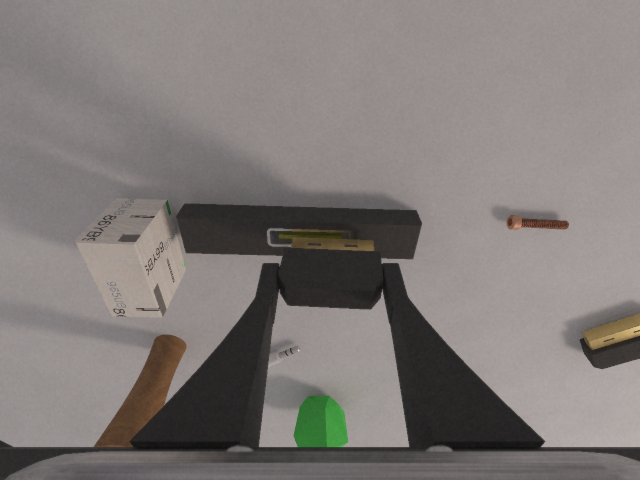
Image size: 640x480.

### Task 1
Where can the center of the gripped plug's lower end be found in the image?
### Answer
(333, 244)

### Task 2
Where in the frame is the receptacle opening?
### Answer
(310, 238)

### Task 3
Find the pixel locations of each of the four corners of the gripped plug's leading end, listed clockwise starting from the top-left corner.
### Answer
(292, 236), (373, 239), (372, 252), (293, 249)

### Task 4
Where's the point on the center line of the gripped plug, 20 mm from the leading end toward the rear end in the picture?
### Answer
(330, 277)

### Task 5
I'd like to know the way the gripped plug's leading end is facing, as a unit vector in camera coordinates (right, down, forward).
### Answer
[0.07, -0.59, 0.81]

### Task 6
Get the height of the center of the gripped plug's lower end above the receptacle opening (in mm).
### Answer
3

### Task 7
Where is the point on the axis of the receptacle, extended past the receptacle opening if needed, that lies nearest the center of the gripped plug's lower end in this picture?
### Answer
(310, 242)

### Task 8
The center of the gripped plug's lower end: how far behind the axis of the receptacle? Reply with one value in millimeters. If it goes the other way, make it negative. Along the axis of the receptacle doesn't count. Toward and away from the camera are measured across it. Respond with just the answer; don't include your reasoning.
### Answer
1

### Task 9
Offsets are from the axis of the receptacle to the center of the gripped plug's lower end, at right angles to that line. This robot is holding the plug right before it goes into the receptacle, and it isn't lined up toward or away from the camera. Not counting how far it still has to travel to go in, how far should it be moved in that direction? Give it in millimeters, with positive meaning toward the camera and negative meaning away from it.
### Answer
+1 mm

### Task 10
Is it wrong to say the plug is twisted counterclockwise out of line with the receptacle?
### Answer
No

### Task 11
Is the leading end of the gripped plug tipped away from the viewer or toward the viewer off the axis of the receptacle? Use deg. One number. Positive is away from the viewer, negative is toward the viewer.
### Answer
0

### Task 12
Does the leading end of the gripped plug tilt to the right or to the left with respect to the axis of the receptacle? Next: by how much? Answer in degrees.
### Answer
4° right

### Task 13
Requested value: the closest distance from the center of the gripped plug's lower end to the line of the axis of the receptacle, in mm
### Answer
9
